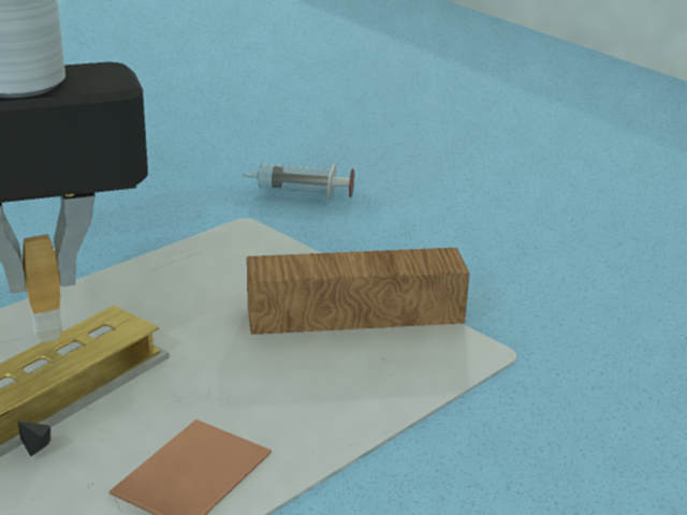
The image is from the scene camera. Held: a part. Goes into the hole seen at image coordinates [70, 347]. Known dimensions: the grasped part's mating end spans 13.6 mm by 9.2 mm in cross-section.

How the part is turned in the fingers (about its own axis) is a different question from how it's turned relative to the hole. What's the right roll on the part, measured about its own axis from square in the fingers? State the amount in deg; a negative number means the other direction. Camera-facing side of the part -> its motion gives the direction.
8.7

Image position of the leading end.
(49, 338)

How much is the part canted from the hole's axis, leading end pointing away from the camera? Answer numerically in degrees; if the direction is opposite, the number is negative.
0.7

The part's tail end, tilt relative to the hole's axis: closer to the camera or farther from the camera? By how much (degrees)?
0.7° closer

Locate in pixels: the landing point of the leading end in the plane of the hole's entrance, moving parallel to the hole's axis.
(50, 347)

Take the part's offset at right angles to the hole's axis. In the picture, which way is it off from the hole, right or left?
left

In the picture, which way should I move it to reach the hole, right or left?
right

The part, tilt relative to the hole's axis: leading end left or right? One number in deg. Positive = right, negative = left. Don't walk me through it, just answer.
-0.1

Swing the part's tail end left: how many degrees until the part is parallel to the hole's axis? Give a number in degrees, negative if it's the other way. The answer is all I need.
0.1

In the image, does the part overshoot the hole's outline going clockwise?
Yes.

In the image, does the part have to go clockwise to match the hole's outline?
No.
